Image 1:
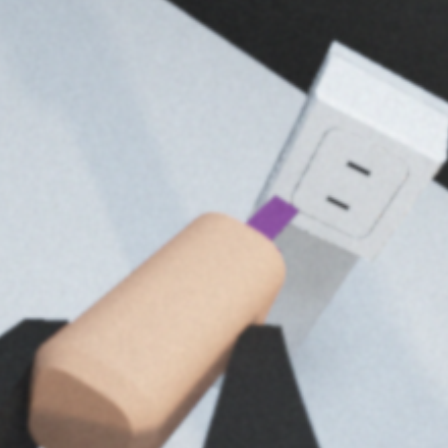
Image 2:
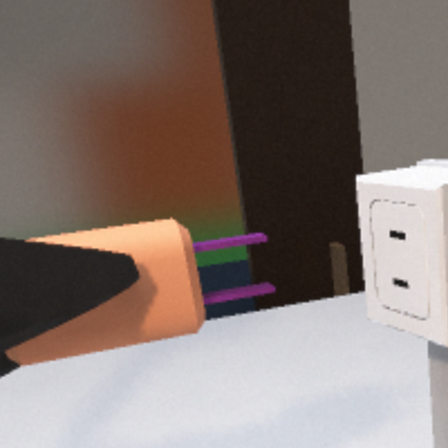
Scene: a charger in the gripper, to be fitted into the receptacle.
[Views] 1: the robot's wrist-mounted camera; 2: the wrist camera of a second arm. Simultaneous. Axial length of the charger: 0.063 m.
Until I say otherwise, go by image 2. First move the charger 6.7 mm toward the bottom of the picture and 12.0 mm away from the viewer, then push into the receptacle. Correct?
No. That move goes the wrong way. Tilt the charger's tail end 3° toward the bottom of the picture and 14° toward the viewer, pivoting on its tip. Turn it 3° clockwise, as seen from its tail end. Shift the charger 6.7 mm toward the bottom of the picture and 12.0 mm toward the viewer. Then push it straight in.

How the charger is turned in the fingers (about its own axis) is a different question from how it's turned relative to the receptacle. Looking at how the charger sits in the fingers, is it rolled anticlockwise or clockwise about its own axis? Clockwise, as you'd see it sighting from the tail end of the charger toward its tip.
clockwise
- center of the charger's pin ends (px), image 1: (277, 224)
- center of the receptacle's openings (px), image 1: (348, 186)
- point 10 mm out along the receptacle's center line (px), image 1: (341, 208)
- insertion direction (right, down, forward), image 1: [0.12, -0.61, 0.78]
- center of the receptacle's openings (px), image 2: (398, 259)
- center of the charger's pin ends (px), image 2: (268, 262)
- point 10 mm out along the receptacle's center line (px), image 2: (367, 267)
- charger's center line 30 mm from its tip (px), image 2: (146, 282)
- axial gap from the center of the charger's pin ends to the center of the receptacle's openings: 30.6 mm
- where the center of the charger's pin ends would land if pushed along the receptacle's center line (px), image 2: (368, 240)
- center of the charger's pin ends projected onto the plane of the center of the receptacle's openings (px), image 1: (307, 153)

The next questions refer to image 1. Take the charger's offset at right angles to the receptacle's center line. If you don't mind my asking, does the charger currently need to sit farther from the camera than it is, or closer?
farther

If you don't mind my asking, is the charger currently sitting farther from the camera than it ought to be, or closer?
closer
